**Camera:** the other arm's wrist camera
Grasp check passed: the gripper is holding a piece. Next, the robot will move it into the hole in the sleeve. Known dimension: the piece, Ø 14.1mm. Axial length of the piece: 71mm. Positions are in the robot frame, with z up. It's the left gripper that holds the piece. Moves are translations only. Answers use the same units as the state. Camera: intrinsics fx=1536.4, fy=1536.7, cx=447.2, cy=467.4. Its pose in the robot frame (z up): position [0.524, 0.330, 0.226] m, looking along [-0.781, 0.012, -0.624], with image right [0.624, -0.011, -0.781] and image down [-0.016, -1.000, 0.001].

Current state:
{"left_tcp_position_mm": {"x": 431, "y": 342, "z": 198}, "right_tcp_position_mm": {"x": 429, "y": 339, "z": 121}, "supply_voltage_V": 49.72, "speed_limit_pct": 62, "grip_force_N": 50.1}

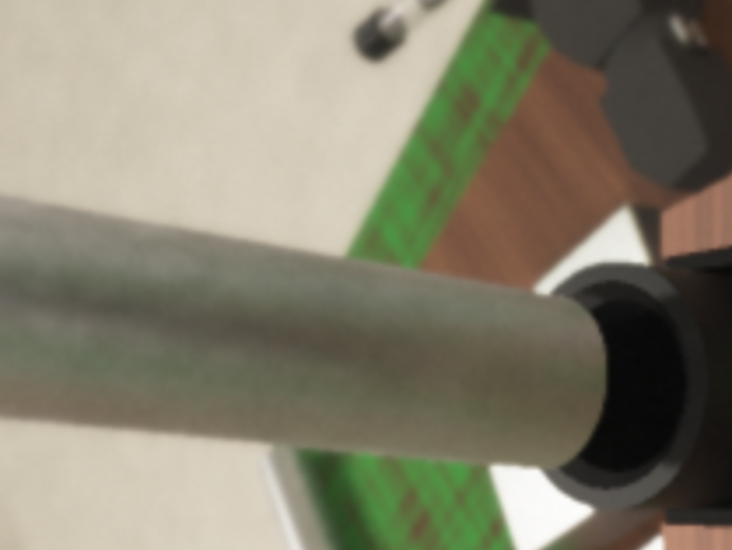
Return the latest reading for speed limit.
62%
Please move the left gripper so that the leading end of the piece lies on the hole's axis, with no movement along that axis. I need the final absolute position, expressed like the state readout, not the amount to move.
{"x": 431, "y": 342, "z": 198}
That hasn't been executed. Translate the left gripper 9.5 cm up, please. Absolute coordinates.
{"x": 431, "y": 342, "z": 293}
